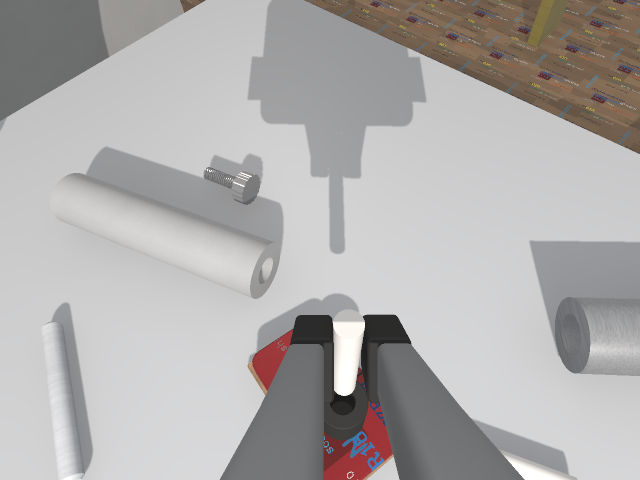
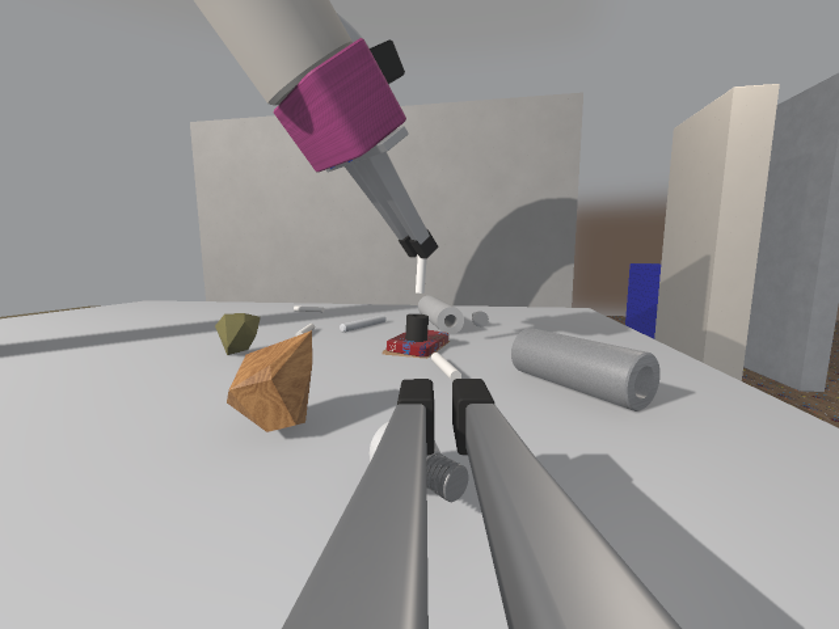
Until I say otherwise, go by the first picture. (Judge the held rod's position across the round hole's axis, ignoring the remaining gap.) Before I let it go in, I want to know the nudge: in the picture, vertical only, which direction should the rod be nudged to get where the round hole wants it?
Down
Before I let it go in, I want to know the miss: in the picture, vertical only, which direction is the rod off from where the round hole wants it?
Up
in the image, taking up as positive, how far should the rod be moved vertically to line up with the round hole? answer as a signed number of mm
-1 mm
